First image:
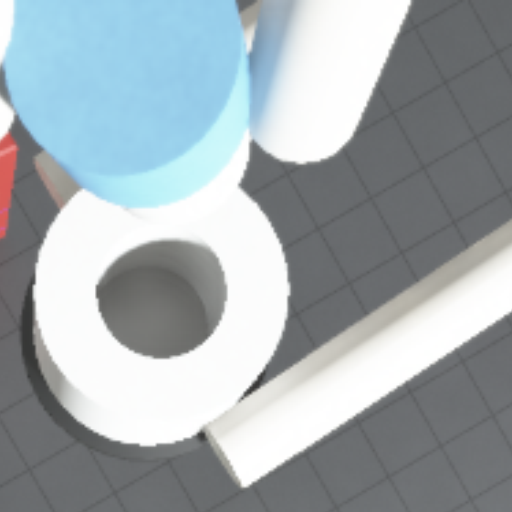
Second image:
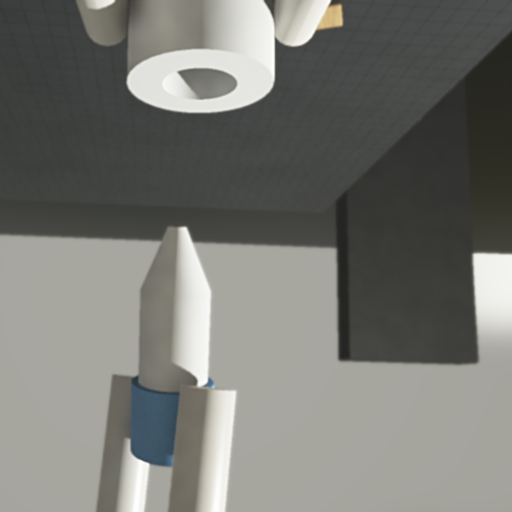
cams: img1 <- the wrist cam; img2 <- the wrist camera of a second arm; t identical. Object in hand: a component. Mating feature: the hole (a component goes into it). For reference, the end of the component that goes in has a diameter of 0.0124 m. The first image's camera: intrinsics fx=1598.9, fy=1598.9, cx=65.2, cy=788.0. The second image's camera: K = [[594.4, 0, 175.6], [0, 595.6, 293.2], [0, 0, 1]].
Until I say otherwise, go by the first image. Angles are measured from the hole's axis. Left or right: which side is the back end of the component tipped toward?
Left
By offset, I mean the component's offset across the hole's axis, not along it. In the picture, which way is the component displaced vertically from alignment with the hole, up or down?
Up
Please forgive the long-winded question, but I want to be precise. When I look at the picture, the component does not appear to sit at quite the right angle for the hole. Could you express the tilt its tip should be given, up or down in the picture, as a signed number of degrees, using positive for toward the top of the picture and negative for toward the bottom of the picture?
-6°
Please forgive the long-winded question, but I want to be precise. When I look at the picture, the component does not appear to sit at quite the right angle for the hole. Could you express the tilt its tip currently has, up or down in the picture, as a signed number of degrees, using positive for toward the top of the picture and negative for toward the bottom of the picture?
+6°
